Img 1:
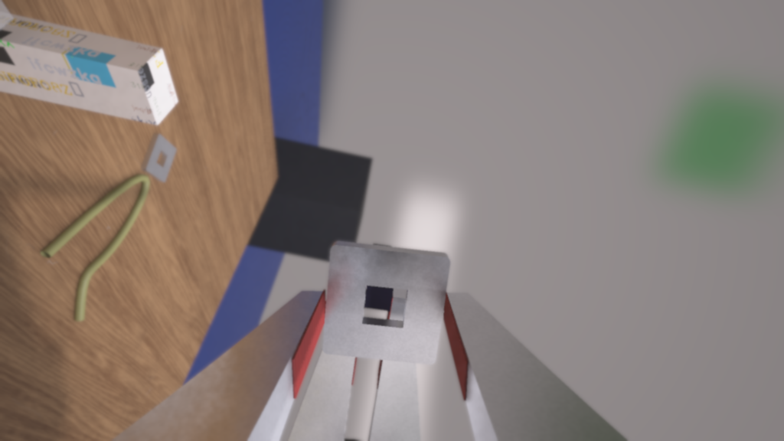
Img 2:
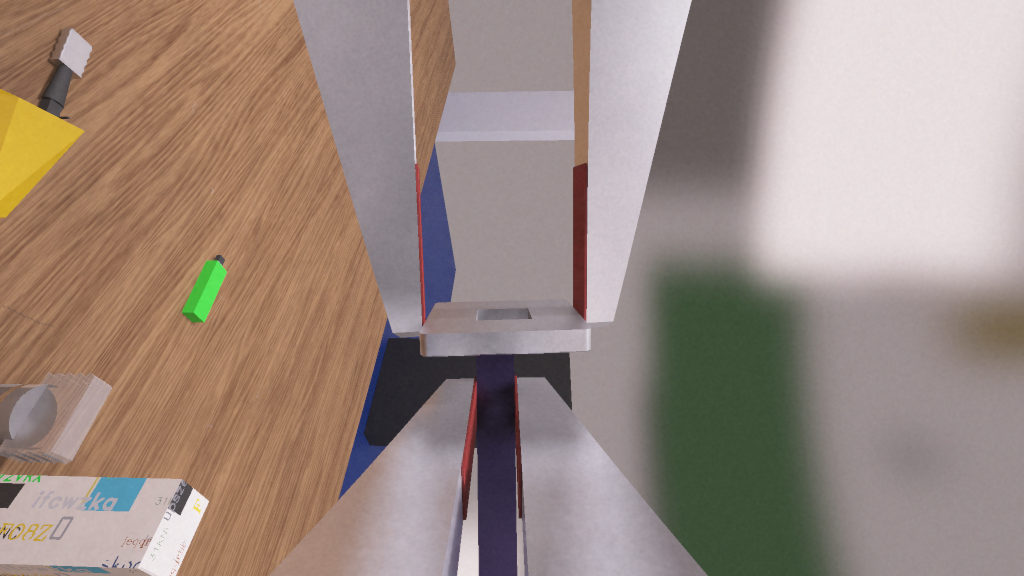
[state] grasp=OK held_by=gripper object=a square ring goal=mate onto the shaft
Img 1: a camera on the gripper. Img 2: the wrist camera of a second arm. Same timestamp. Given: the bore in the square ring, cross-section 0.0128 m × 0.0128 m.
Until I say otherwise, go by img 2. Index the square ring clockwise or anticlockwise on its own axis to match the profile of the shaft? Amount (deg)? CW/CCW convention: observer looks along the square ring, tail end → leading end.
Clockwise, 2.1°
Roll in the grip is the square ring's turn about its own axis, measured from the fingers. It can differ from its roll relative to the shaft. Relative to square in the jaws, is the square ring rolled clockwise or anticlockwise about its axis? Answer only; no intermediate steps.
Clockwise
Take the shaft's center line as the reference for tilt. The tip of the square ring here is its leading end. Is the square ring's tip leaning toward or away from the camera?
It's leaning away from the camera.
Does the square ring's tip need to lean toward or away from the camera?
It needs to lean toward the camera.
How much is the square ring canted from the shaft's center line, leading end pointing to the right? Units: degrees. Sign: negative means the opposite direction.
0.5
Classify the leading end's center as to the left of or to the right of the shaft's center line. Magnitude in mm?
Right, 2 mm
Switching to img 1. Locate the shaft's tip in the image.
(378, 296)
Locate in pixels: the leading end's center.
(385, 300)
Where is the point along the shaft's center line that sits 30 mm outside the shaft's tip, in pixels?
(377, 322)
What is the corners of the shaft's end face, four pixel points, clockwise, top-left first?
(367, 281), (394, 285), (390, 311), (363, 307)
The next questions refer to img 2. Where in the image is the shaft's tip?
(495, 350)
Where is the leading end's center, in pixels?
(503, 333)
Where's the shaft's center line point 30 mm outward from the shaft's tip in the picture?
(493, 227)
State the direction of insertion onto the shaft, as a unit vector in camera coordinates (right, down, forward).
[0.02, 1.00, -0.06]
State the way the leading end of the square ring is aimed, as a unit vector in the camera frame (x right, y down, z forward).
[0.02, 0.99, 0.15]
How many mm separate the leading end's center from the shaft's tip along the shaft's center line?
4 mm
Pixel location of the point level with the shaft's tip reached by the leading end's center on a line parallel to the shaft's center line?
(504, 350)
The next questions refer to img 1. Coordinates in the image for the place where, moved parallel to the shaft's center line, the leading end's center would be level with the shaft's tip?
(385, 297)
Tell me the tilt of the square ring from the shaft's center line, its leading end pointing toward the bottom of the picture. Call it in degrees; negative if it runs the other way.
-11.4
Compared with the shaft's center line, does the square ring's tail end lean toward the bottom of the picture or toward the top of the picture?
Down
